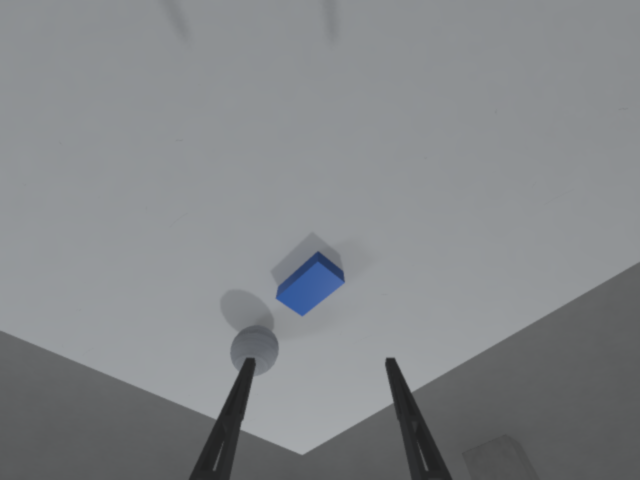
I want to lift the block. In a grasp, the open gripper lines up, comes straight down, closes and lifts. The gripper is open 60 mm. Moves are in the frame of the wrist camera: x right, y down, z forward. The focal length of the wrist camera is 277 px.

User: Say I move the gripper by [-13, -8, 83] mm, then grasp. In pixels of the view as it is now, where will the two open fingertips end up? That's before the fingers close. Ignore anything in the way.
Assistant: [263, 302] and [342, 302]

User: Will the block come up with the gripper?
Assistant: No

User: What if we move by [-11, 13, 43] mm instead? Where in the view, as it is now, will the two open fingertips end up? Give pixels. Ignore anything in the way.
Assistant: [253, 351] and [350, 351]

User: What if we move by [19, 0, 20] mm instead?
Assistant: [298, 344] and [411, 344]
